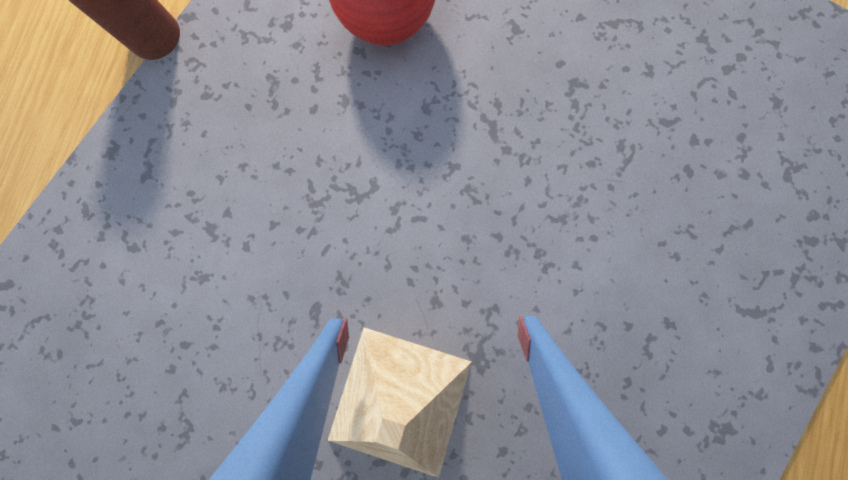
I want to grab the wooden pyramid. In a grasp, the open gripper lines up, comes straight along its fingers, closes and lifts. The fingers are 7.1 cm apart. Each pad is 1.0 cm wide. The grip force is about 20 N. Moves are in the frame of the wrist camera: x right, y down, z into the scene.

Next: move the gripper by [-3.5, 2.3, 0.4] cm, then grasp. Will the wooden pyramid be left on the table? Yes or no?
Yes

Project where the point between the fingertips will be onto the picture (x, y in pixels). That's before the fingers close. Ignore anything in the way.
[351, 378]

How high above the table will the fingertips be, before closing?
3.5 cm

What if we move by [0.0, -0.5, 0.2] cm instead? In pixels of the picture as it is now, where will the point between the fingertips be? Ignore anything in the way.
[432, 314]

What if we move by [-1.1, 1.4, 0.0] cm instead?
[406, 358]

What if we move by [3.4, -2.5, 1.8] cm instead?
[505, 263]

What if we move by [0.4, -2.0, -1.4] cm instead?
[445, 280]

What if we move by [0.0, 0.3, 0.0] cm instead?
[432, 333]

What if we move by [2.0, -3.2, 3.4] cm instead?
[471, 248]
